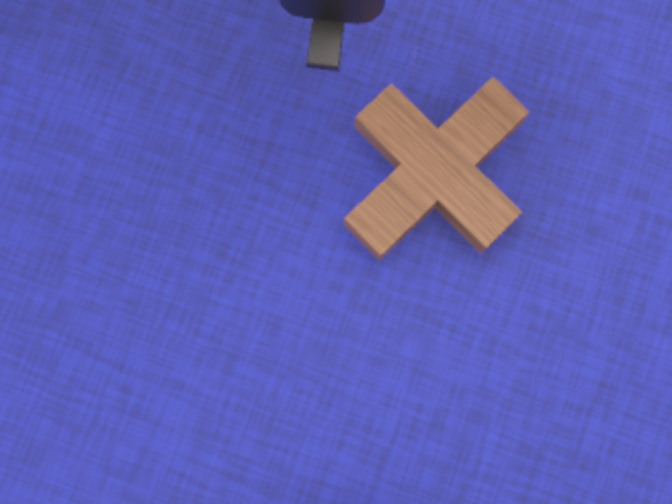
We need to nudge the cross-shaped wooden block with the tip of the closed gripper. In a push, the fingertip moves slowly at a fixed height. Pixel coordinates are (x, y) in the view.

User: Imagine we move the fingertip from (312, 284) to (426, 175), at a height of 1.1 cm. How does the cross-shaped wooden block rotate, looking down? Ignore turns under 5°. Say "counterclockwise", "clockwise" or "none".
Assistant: none
